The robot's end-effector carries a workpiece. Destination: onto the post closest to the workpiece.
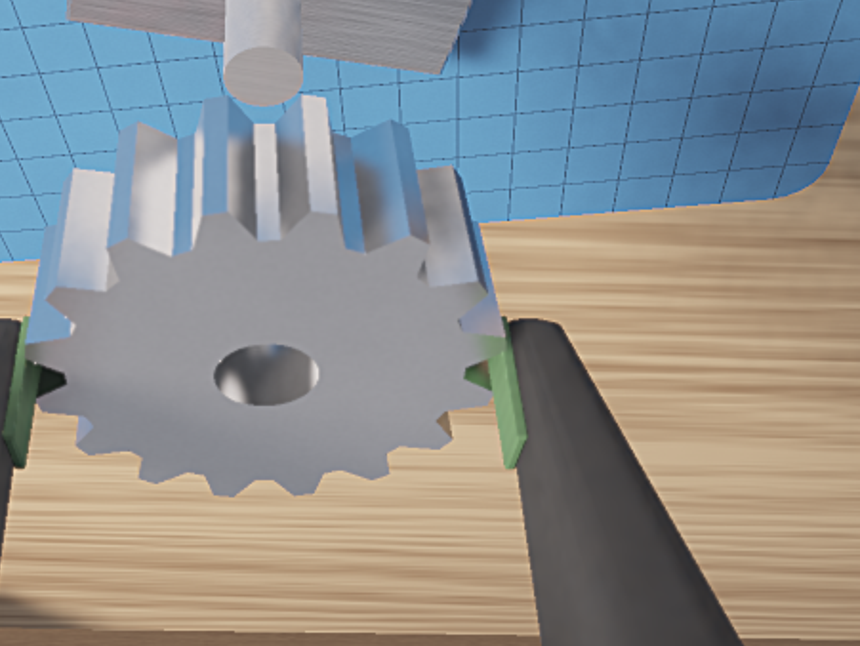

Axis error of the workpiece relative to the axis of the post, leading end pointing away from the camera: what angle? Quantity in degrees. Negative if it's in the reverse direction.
4
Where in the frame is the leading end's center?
(262, 260)
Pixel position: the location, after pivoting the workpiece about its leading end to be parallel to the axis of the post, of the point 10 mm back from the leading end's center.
(262, 325)
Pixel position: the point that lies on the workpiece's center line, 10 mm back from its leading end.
(264, 322)
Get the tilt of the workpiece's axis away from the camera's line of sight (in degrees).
48
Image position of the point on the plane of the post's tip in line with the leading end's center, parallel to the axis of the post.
(262, 85)
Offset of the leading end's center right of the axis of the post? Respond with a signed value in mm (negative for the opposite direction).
0
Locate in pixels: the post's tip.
(263, 77)
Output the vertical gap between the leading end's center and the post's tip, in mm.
33
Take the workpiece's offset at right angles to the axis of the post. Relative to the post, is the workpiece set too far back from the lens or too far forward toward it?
Too far back from the lens, 2 mm.
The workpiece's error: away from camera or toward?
Away from the camera.
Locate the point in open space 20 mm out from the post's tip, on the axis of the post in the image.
(263, 178)
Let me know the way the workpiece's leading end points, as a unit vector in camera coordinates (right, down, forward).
[-0.03, -0.70, 0.72]
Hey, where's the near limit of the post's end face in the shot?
(263, 46)
